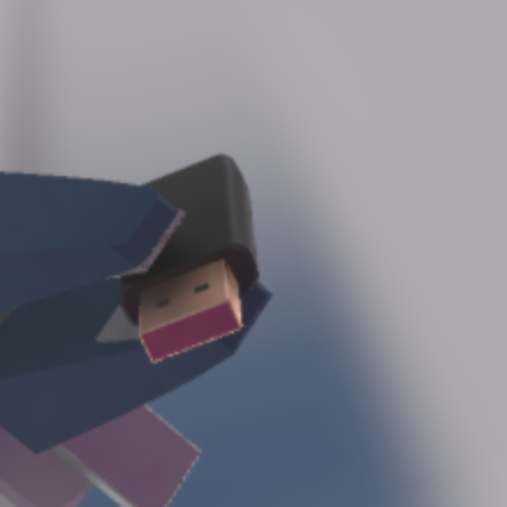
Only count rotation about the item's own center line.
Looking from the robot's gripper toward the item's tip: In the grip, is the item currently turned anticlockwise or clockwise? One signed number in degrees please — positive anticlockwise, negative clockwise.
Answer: 22.7

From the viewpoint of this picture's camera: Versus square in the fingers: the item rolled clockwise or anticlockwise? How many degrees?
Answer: Clockwise, 22.7°

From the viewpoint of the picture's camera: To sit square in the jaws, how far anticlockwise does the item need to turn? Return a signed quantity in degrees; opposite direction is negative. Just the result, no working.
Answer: 22.7
